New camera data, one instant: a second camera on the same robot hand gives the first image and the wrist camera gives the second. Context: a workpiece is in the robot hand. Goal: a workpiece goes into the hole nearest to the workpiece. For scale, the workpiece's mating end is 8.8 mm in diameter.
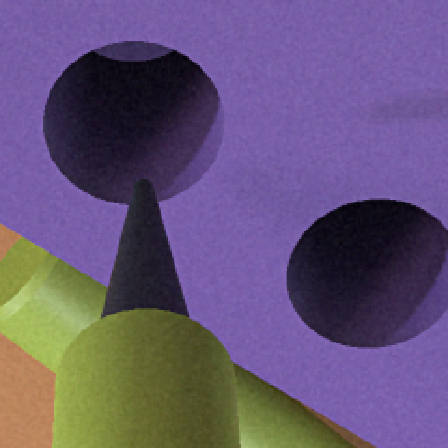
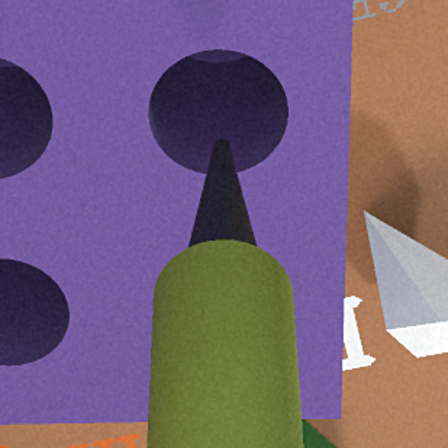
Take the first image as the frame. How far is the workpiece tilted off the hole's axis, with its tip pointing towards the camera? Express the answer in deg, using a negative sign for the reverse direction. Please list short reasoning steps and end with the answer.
If it were straight, the workpiece would be seen about 29° from end-on
It's seen about 29° from end-on
Its tail end leans 29 - 29 = 0°
Final answer: 0

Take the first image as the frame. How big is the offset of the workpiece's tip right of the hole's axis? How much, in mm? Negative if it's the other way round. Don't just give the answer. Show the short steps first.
Tip at (143, 188), hole at (133, 125)
Gap along the axis ≈ 9.6 mm
Pushed straight in, it lands at (142, 134)
Its miss has a component of 8.8 px right
Scale that way ≈ 11.36 px/mm
Offset = 8.8 / 11.36 = 0.8 mm
Final answer: 0.8

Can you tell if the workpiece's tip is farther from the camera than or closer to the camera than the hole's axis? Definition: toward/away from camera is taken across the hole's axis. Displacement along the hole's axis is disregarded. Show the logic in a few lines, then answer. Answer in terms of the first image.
The first image: tip at (143, 188), hole at (133, 125)
The second image: tip at (221, 146), hole at (218, 113)
Let g be the gap along the axis, d the offset away from the first image's camera, and s the offset to the right in the first image
s ≈ 0.8 mm
In the first image it looks 5.3 mm out along the axis: 0.46 g + 0.89 d = 5.3
In the second image it looks 3.5 mm out along the axis: 0.47 g - 0.52 d - 0.71 s = 3.5
Solving: g = 9.7 mm, d = 0.9 mm
Final answer: farther
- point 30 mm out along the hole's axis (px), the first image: (134, 306)
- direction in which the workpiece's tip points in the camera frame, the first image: [0.00, -0.61, 0.79]
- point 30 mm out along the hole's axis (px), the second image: (219, 255)
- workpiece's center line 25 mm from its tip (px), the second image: (222, 271)
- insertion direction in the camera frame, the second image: [0.00, -0.61, 0.79]
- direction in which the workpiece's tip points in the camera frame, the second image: [0.00, -0.61, 0.79]
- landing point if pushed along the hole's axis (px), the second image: (221, 104)
